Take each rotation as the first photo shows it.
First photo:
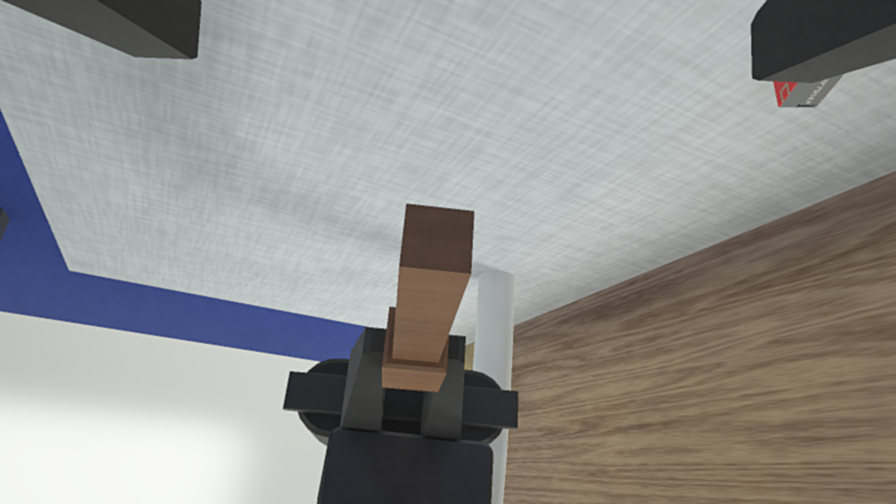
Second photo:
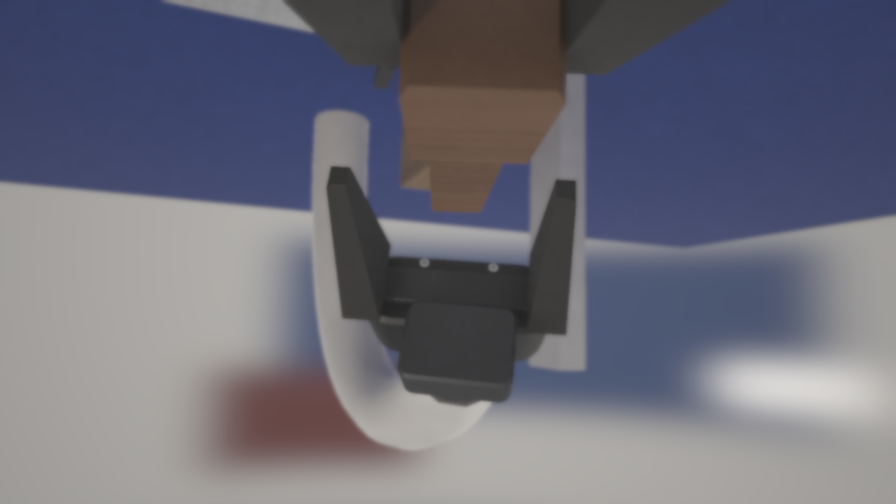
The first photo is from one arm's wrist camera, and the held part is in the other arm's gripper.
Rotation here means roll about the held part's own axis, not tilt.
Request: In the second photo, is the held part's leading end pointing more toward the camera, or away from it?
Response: away
